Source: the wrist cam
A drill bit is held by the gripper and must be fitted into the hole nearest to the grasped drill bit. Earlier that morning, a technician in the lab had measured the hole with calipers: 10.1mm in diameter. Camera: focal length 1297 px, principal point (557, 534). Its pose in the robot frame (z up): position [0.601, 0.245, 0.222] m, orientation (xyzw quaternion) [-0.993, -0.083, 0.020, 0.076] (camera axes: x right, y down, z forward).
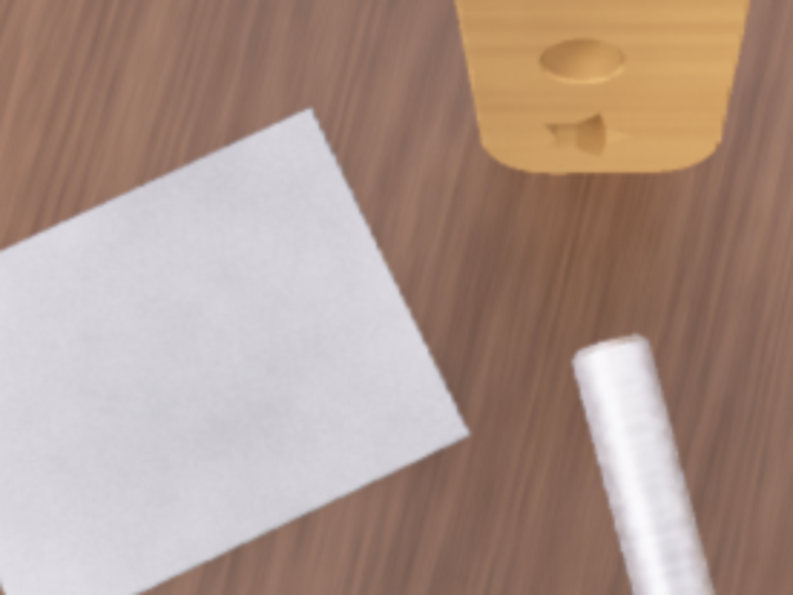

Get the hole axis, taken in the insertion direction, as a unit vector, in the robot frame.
[-0.16, 0.99, 0.00]

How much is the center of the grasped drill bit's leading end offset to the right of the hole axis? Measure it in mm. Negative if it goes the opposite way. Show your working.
Leading end at (608, 343), hole at (582, 62)
Gap along the axis ≈ 35.8 mm
Pushed straight in, it lands at (608, 62)
Its miss has a component of 25.4 px to the right
Scale that way ≈ 8.15 px/mm
Offset = 25.4 / 8.15 = 3.1 mm
Final answer: 3.1

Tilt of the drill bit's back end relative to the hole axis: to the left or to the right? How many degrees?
Right, 15 degrees

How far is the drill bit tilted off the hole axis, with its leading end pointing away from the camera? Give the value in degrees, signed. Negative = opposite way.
-13

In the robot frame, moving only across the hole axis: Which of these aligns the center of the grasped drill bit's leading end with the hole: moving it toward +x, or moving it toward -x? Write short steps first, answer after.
Move to the right ≈ -3.1 mm, along [0.99, 0.16, 0.00]
Move further from the camera ≈ -0.1 mm, along [0.00, 0.00, -1.00]
x: -3.1 × 0.99 + -0.1 × 0.0 = -3.1 mm
Final answer: -x
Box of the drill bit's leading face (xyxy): [578, 334, 638, 352]
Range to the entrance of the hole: 16.9 cm
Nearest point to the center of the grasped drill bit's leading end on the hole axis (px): (582, 343)
